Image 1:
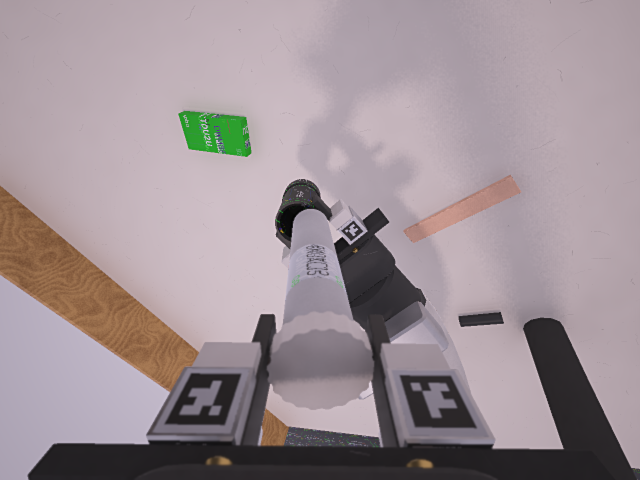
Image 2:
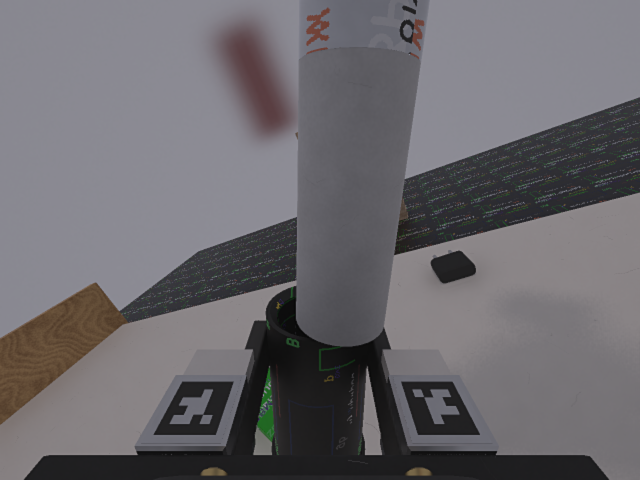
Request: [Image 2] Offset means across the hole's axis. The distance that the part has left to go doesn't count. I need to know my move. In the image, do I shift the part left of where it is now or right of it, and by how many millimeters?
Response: Left of it, 6.6 mm

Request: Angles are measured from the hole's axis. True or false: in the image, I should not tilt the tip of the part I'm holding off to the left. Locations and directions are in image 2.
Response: True

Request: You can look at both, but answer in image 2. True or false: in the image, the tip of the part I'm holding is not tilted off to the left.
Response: False

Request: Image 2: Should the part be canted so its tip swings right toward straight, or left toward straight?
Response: Right

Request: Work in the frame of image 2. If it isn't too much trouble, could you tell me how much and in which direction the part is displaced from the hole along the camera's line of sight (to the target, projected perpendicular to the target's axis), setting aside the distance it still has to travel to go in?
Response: 6.9 mm toward the camera

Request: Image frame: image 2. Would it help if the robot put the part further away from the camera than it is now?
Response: Yes
